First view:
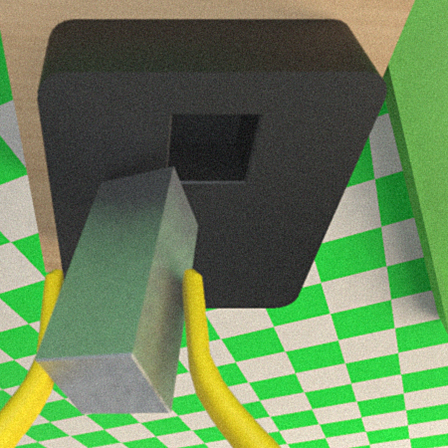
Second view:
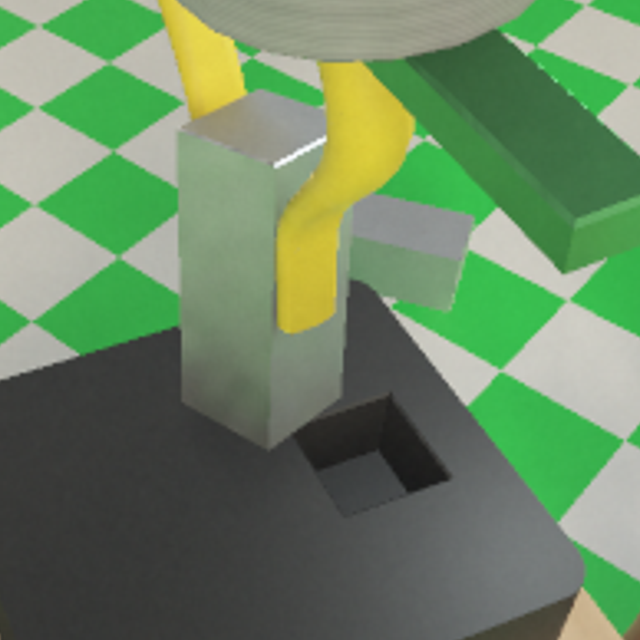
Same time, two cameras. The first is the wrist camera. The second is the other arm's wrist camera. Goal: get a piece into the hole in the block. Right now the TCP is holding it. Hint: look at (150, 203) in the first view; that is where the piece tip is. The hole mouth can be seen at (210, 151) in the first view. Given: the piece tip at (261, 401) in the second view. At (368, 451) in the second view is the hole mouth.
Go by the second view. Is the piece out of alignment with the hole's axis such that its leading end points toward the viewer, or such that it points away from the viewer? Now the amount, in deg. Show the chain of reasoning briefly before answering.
If it were straight, the piece would be seen about 41° from end-on
It's seen about 52° from end-on
Its rear end leans 52 - 41 = 11° away from the viewer, so its leading end points toward the viewer
So: toward, 11°
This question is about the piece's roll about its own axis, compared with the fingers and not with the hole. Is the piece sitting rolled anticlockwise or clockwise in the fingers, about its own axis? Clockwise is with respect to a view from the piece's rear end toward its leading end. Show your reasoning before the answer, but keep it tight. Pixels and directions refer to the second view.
Across its leading end, its midline runs from (219, 379) to (305, 424)
Square in the fingers, that would run from (236, 371) to (287, 433)
So it's rolled about 23° anticlockwise
So: anticlockwise
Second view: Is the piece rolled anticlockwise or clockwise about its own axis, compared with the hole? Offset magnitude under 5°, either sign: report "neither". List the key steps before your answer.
Across its leading end, its midline runs from (219, 379) to (305, 424)
Matched to the hole, that would run from (236, 371) to (287, 433)
So it's rolled about 23° anticlockwise
So: anticlockwise
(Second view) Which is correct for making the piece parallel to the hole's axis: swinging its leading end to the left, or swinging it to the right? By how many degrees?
left, 4°
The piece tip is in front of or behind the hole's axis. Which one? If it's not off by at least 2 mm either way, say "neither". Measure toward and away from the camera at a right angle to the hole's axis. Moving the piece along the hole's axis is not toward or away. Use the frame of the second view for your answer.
behind
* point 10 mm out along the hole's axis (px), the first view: (216, 181)
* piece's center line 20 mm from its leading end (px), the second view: (263, 296)
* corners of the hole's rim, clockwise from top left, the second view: (289, 427), (389, 393), (450, 477), (344, 514)
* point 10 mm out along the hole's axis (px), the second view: (375, 410)
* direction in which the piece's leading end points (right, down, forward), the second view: [0.05, 0.84, 0.54]
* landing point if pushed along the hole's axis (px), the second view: (259, 416)
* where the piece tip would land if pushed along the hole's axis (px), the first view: (149, 192)
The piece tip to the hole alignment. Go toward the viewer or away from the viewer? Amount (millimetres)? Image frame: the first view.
toward, 10.1 mm
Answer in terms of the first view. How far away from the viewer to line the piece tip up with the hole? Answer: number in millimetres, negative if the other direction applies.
-10.1
